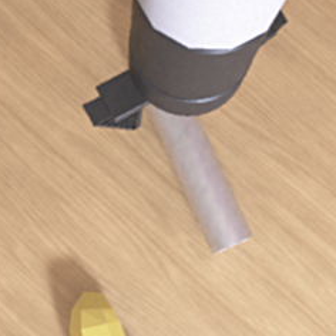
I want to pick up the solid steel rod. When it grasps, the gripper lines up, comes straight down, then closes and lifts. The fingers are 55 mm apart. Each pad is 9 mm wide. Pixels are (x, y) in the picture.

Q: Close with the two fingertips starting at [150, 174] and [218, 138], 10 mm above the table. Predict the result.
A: It's held firmly, and lifts cleanly.
